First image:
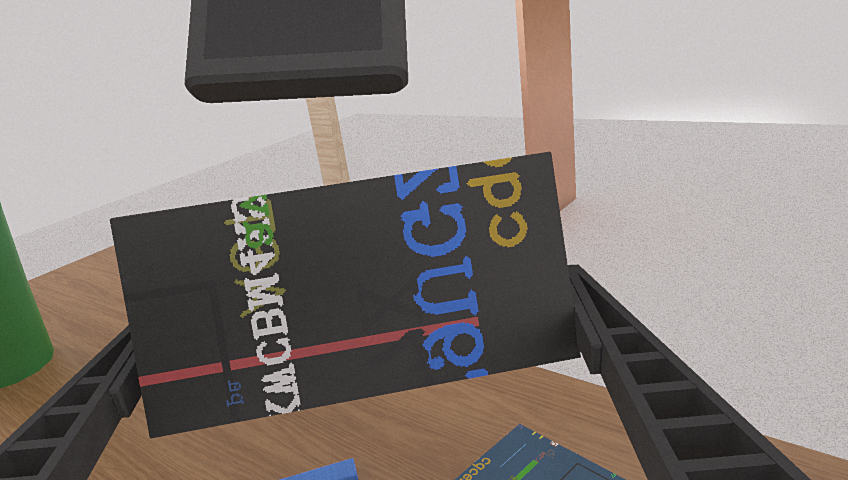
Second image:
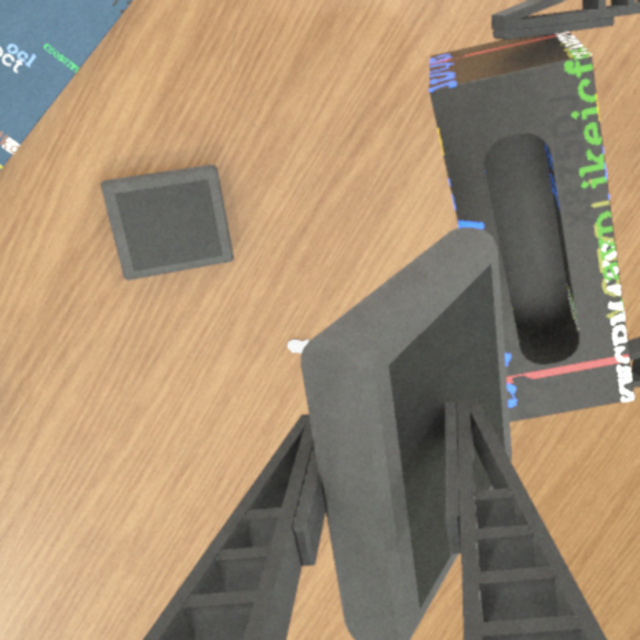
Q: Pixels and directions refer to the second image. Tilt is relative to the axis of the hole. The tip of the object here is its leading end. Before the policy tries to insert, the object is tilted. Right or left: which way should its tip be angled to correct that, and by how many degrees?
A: Left, 20.2 degrees
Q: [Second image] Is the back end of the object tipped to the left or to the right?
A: left
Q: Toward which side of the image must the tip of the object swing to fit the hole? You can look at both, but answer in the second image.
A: Left
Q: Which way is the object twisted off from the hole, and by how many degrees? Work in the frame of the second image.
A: Clockwise, 5.7°
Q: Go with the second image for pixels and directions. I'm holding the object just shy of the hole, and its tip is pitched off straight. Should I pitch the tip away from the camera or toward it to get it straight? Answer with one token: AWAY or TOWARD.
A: TOWARD
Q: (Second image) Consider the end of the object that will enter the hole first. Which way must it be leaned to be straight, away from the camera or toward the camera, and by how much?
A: Toward the camera, 8.3°
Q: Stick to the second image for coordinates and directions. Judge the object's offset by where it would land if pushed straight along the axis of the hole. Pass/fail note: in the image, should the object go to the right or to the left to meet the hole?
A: To the right
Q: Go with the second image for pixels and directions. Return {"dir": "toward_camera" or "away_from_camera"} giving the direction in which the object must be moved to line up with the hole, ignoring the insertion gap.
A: {"dir": "toward_camera"}
